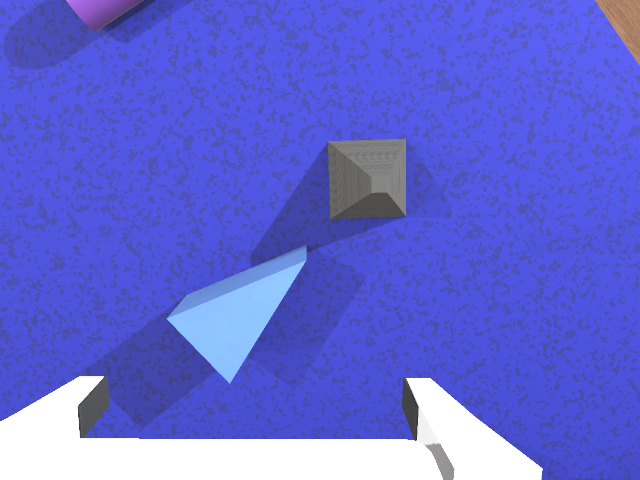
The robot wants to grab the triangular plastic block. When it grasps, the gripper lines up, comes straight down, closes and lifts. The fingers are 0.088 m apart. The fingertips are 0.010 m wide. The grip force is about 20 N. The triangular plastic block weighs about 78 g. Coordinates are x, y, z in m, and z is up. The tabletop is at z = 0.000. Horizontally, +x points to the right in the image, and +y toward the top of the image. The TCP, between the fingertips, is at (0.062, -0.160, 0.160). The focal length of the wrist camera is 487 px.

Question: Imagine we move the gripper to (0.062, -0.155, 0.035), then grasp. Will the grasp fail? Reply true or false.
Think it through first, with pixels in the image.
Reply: Open fingertips: (200, 272) and (360, 274)
Their height above the table: 0.035 m
Way in: clear.
The fingers overlap it by 0.009 m from their tips.
Width at the pads: 0.029 m
Once gripped, the pads press on it about 20° from head-on.
Weight: about 78 g
Center of mass: (239, 308), 0.033 m horizontally from the middle of where it's gripped
The pads can hold that.
Answer: false
